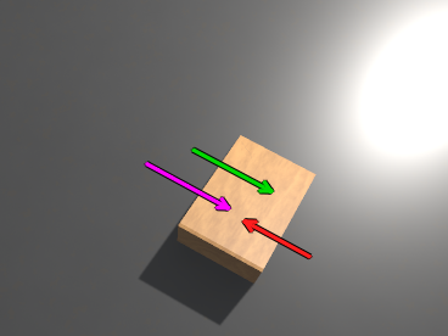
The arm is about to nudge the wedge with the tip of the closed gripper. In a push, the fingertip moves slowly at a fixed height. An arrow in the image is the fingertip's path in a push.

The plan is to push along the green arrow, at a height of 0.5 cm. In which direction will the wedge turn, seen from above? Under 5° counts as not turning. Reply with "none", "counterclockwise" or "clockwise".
clockwise
